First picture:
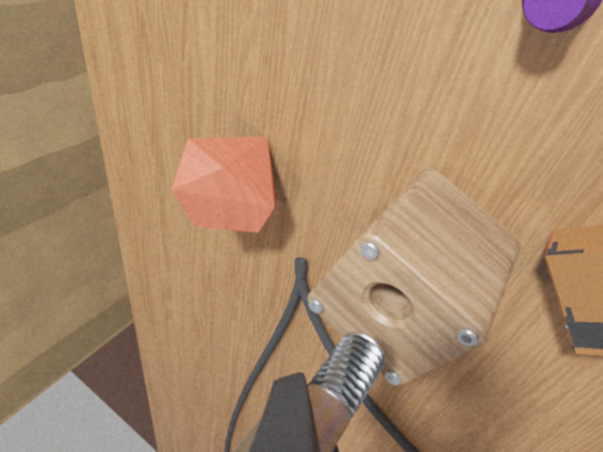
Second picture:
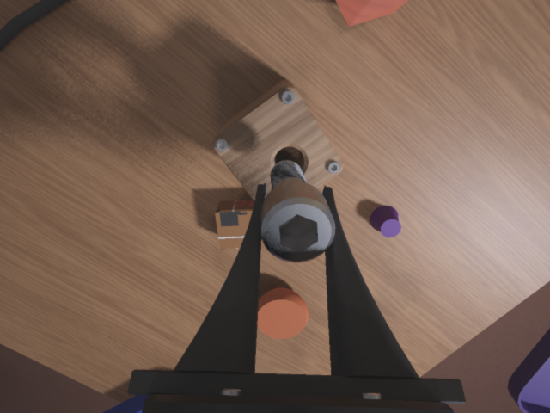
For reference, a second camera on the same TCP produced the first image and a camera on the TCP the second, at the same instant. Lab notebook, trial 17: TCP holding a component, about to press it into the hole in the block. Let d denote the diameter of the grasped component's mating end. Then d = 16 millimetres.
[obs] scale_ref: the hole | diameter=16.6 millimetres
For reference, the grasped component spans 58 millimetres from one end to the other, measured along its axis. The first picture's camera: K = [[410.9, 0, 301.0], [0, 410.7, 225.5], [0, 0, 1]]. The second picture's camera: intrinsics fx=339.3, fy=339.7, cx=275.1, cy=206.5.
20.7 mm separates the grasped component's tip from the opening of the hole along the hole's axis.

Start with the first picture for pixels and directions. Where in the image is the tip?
(364, 350)
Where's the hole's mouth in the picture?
(387, 305)
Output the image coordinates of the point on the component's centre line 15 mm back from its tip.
(341, 383)
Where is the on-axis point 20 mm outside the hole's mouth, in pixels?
(362, 343)
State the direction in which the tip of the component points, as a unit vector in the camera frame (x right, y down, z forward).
[0.55, -0.45, 0.70]
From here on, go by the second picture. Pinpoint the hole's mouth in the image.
(289, 162)
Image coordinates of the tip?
(286, 175)
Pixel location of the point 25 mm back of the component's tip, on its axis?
(290, 195)
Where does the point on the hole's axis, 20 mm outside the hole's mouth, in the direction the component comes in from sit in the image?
(290, 174)
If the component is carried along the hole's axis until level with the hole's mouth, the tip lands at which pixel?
(285, 163)
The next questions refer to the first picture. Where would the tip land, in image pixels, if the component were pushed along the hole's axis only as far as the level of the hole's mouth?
(390, 310)
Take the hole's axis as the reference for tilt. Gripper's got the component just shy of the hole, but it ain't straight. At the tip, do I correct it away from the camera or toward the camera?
Toward
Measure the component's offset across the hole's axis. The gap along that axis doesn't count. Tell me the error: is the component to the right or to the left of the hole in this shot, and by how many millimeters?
To the right, 2 millimeters
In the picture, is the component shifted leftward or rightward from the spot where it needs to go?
It's shifted rightward.
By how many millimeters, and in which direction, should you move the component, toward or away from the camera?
1 mm toward the camera
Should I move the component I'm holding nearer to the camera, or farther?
I should move it nearer.
